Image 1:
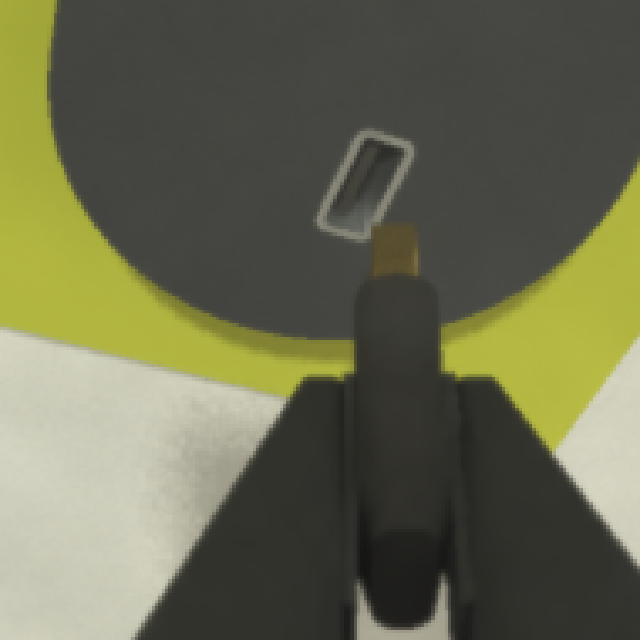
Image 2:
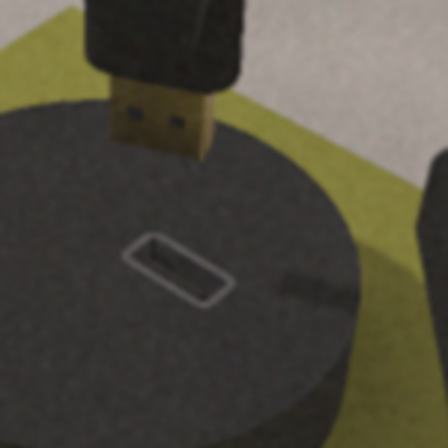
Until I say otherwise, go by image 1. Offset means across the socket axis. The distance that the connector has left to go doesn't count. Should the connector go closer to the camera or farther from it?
Farther

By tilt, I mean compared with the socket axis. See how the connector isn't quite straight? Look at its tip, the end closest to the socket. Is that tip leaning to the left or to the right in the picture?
Right

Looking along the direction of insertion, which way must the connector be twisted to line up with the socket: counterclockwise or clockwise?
clockwise

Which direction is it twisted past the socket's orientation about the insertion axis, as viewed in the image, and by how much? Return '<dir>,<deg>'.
counterclockwise,22.3

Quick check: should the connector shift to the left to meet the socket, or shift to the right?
It should shift to the left.

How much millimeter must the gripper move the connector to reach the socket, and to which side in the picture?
2 mm to the left
